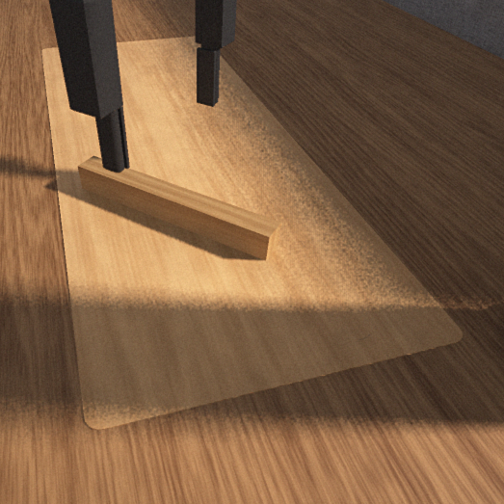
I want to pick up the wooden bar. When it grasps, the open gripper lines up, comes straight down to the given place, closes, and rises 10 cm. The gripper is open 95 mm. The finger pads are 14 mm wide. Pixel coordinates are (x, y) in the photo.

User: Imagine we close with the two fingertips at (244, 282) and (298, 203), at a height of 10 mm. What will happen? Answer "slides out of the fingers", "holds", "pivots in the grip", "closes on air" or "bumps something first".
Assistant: holds
